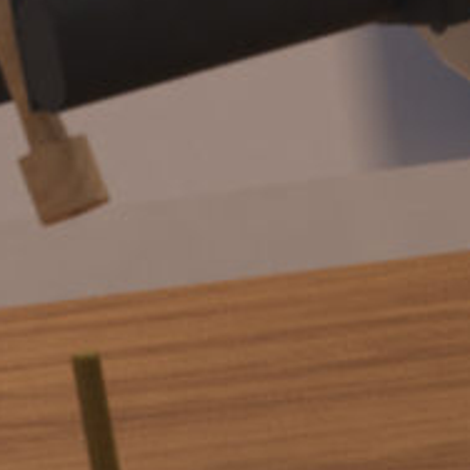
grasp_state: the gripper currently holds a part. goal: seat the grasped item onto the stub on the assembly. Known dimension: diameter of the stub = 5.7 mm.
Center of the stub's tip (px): (84, 352)
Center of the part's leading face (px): (76, 213)
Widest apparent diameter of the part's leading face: 74 px
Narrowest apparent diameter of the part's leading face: 7 px
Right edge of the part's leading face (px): (110, 199)
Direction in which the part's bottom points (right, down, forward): [0.36, 0.92, -0.16]
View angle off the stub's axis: 74°
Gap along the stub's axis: 28.0 mm
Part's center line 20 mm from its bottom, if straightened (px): (58, 111)
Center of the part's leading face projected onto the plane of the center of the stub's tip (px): (100, 353)
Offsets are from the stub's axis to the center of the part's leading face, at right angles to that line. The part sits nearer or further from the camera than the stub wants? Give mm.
Nearer, 3.1 mm.
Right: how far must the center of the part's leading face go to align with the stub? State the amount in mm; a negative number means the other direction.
-3.1
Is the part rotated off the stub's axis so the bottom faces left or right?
Right
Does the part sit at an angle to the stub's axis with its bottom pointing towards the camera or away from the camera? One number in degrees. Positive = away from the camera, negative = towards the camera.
-18
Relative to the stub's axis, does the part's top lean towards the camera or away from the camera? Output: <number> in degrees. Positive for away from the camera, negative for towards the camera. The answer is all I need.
18
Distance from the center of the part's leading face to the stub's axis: 4.3 mm
